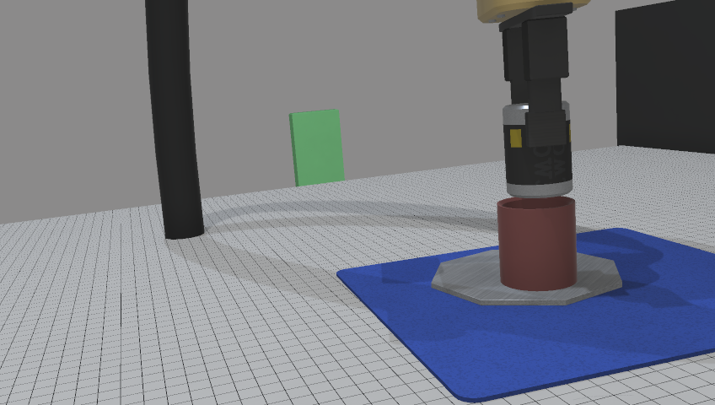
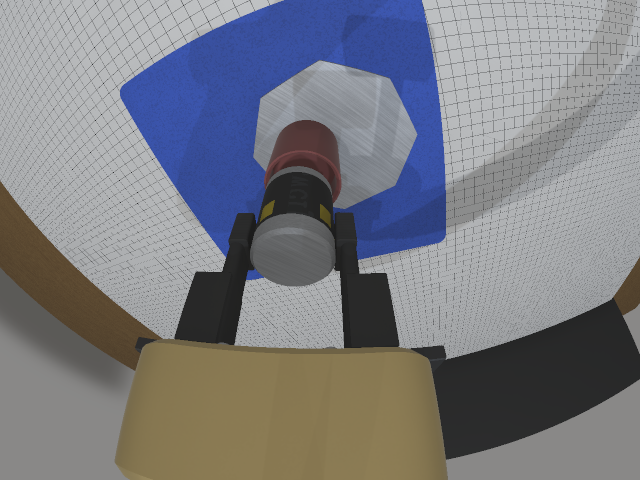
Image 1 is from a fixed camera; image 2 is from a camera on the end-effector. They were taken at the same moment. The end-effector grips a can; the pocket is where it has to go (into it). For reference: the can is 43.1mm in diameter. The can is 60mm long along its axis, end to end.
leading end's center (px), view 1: (539, 193)
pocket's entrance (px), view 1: (535, 201)
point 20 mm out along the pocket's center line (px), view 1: (534, 172)
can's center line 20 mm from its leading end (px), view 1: (538, 163)
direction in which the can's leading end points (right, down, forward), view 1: [0.09, 0.98, 0.16]
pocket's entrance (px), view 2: (302, 185)
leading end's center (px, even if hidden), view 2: (298, 193)
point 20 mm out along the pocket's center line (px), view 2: (300, 203)
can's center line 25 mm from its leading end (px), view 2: (296, 217)
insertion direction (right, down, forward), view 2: [0.01, -0.70, 0.72]
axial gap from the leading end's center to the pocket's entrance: 6.3 mm
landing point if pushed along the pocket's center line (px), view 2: (299, 188)
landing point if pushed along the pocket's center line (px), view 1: (539, 202)
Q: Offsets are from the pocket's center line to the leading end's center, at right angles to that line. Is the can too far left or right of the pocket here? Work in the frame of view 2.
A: left
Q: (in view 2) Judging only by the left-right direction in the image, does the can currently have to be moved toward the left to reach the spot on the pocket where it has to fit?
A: No
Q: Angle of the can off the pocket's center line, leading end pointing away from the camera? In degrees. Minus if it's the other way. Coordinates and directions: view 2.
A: 1
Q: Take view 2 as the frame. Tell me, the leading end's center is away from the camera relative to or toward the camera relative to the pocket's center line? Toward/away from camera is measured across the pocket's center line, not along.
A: away
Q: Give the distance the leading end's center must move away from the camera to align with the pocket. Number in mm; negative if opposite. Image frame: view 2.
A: -2.8
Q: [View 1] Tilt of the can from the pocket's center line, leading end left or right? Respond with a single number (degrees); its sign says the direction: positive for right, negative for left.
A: 1
